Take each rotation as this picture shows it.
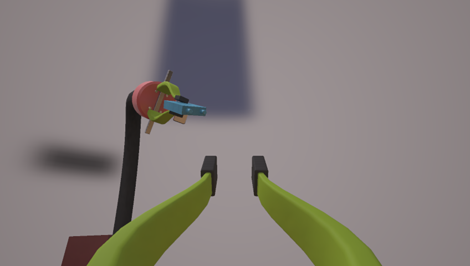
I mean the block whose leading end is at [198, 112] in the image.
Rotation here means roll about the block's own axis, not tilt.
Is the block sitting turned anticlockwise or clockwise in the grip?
Anticlockwise
